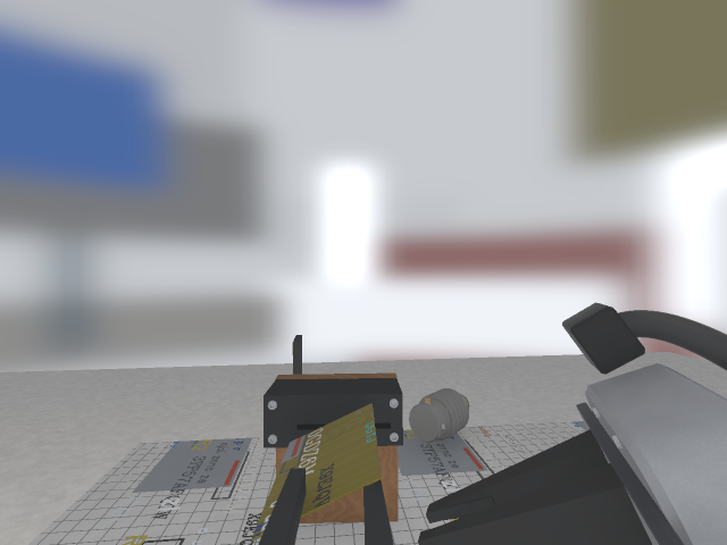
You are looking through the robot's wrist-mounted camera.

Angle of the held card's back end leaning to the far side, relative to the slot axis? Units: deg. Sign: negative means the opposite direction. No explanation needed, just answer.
0

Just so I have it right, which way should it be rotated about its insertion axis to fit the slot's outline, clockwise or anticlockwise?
Clockwise

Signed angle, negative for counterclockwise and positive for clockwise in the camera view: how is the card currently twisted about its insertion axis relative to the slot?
-25°

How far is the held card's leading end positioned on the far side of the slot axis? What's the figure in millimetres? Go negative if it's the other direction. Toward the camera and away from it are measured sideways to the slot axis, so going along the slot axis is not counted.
-1.5

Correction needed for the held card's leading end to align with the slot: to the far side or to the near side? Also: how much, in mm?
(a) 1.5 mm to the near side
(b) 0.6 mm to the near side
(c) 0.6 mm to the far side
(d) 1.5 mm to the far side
d

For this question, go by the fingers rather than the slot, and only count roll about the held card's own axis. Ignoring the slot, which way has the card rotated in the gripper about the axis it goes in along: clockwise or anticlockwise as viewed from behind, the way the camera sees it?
anticlockwise

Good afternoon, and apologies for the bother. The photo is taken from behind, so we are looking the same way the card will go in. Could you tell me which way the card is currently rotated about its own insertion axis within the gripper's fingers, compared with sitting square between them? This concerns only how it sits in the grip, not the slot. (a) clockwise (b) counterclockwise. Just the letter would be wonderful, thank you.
b
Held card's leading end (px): [331, 423]
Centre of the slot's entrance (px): [343, 426]
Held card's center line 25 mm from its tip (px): [328, 440]
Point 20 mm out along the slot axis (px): [342, 440]
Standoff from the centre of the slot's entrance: 1.0 mm
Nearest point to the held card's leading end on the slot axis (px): [343, 427]
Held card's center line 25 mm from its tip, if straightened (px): [328, 440]
